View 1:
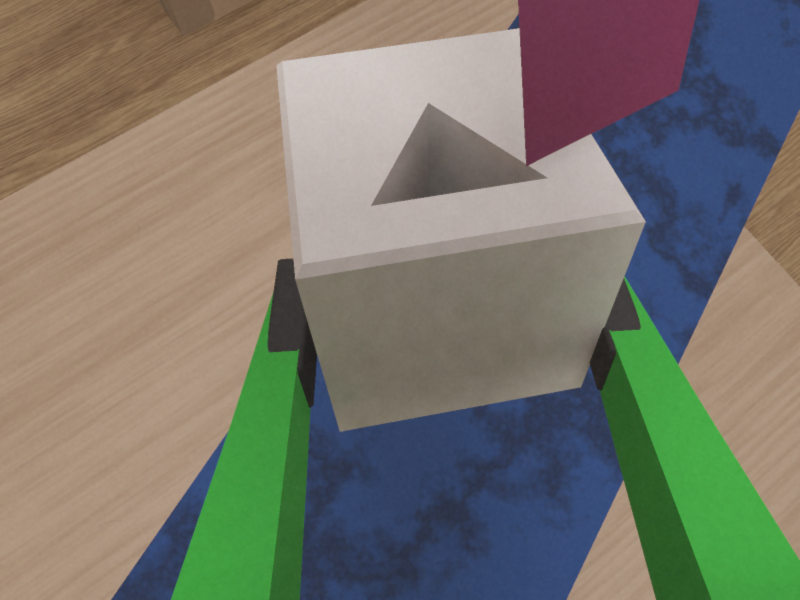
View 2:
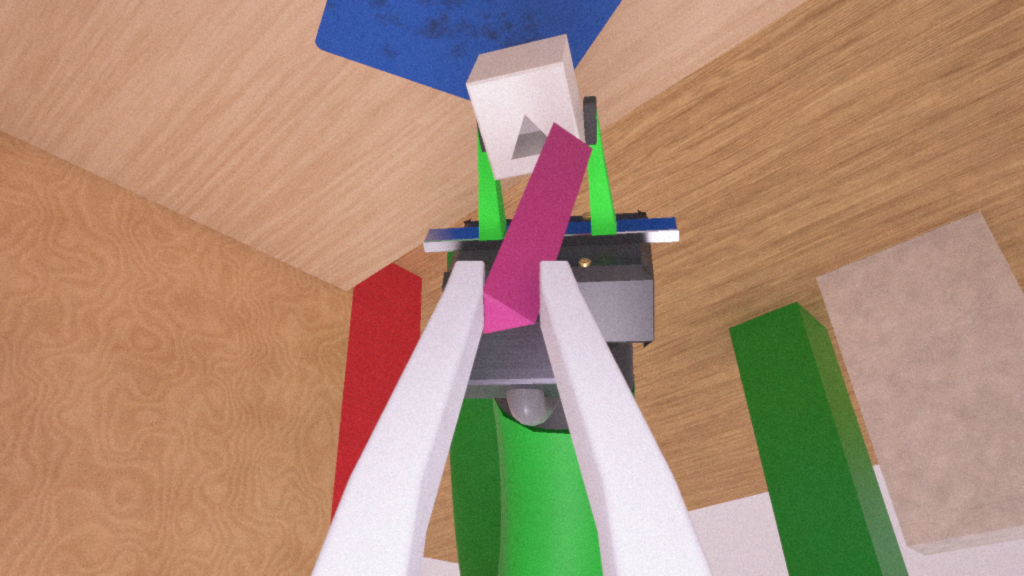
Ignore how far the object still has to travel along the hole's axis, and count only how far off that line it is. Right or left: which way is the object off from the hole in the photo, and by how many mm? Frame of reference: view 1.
Right, 13.0 mm
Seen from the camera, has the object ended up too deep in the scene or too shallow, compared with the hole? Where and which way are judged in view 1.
Too deep
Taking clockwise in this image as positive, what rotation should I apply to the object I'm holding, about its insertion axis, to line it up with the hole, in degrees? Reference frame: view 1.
+13°
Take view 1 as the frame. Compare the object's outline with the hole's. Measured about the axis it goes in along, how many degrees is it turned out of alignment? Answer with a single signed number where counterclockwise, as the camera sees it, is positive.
+13 degrees
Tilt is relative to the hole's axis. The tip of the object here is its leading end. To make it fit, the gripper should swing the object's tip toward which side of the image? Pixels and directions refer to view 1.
Left
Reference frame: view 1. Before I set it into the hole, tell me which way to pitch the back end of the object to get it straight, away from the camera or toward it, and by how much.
Away from the camera by 9°
